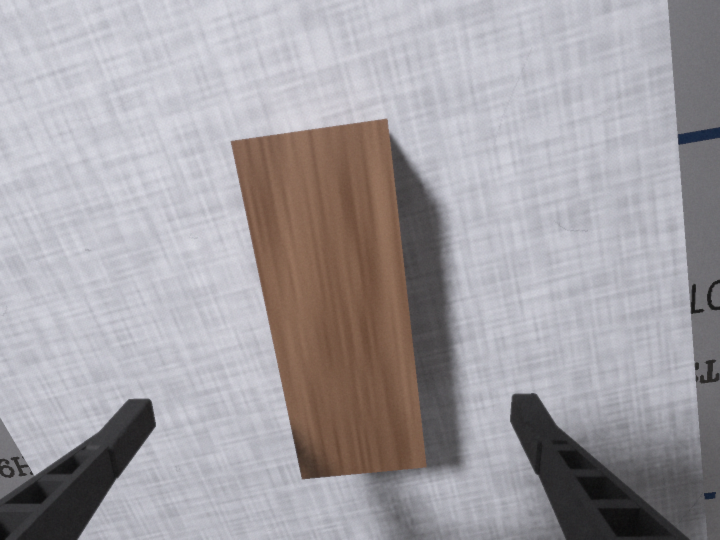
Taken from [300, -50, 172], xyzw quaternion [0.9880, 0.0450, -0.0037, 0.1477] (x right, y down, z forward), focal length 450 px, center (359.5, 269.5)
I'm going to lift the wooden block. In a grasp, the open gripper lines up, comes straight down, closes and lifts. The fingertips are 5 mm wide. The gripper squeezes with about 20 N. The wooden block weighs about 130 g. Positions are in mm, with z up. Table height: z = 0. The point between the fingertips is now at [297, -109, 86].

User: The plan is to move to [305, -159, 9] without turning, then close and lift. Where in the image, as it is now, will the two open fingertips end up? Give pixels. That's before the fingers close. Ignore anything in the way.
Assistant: [262, 408] and [451, 405]

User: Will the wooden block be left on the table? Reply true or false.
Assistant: false

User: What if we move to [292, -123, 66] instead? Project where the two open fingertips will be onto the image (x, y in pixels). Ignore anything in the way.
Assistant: [173, 410] and [462, 407]

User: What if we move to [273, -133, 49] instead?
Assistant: [136, 400] and [384, 397]
